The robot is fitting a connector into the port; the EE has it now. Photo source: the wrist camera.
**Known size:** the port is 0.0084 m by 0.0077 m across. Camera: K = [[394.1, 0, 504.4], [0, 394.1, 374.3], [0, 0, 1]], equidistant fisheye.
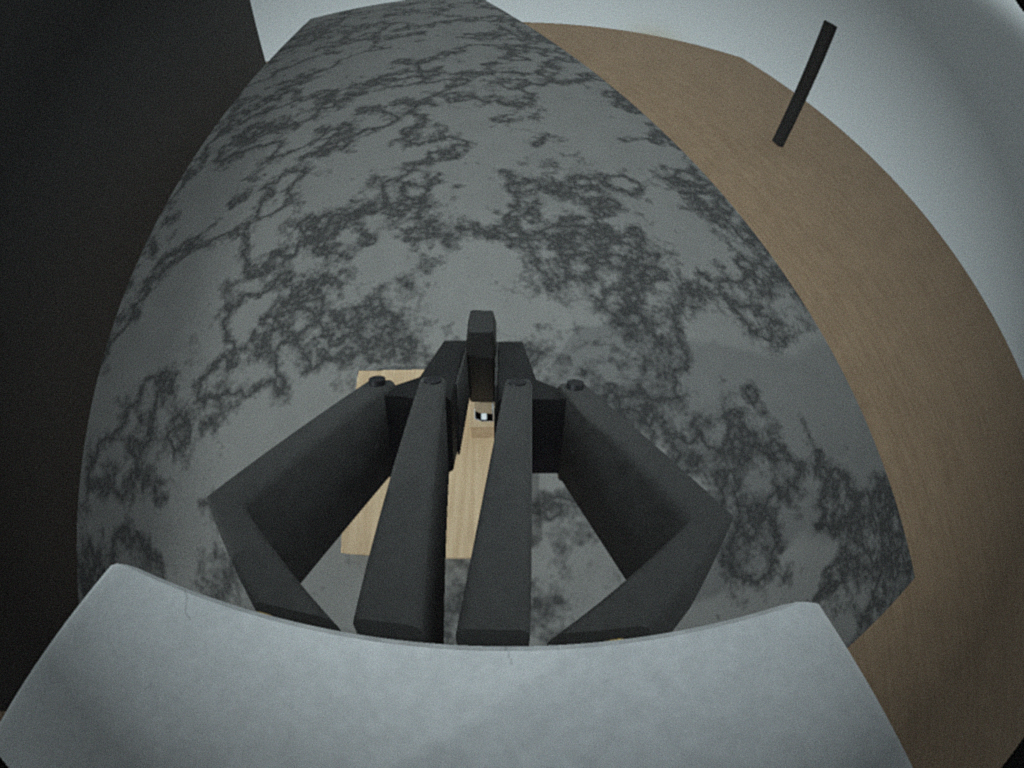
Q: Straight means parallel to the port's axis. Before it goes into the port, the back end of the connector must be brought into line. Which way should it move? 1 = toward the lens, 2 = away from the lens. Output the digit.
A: 1

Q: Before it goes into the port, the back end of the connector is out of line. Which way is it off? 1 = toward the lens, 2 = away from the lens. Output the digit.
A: 2

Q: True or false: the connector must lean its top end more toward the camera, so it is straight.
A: True
